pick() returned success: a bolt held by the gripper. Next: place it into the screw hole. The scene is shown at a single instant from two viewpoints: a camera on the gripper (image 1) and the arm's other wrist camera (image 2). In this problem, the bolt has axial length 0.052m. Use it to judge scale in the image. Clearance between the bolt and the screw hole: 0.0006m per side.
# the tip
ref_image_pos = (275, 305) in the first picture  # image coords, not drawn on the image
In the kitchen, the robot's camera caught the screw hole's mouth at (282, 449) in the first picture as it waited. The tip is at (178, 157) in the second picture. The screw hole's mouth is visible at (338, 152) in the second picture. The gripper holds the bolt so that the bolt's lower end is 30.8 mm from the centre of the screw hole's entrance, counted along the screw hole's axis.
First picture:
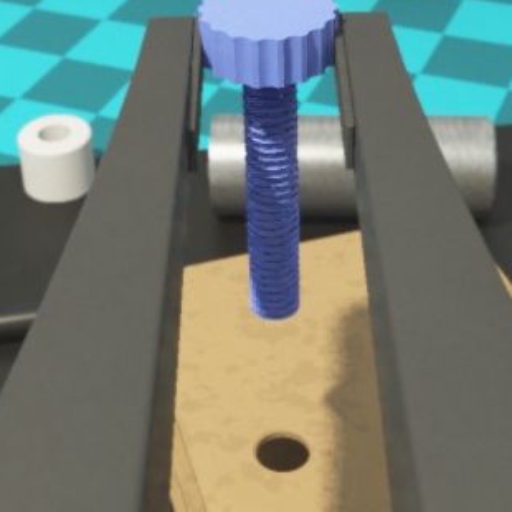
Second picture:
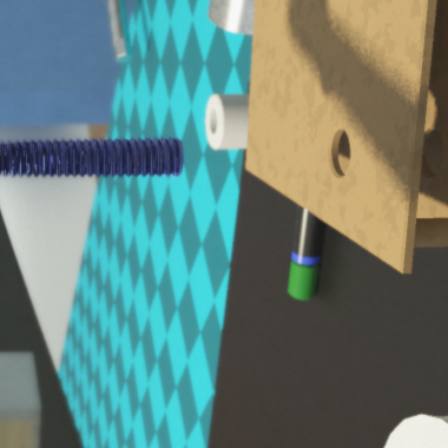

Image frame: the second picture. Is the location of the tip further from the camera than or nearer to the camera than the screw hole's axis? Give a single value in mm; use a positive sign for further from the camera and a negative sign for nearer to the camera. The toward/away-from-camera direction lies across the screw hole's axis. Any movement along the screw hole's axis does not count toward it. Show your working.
The second picture: tip at (178, 157), screw hole at (338, 152)
The first picture: tip at (275, 305), screw hole at (282, 449)
Let g be the gap along the axis, d the offset away from the second picture's camera, and s the offset downward in the second picture
s ≈ 0.5 mm
In the second picture it looks 28.4 mm out along the axis: 0.92 g + 0.4 d = 28.4
In the first picture it looks -0.6 mm across the axis (right is positive): -0.48 d - 0.88 s = -0.6
Solving: g = 30.7 mm, d = 0.3 mm
So: 0.3

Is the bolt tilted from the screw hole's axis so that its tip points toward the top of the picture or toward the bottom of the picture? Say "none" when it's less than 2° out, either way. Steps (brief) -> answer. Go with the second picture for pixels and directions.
Tip at (178, 157)
30 mm back along its center line: (24, 158)
If it were straight, that would be at (24, 159)
The difference has a component of 0.6 px toward the top of the picture
At about 5.12 px/mm, that's 0.6 / 5.12 = 0.1 mm
Its tail end leans asin(0.1 / 30) = 0° that way
So: none
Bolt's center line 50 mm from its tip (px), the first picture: (268, 21)
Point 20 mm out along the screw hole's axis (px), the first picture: (280, 358)
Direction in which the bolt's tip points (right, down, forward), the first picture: [0.03, 0.88, 0.47]
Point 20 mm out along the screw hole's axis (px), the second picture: (235, 153)
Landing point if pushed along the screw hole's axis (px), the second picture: (338, 155)
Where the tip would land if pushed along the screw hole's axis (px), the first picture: (279, 449)
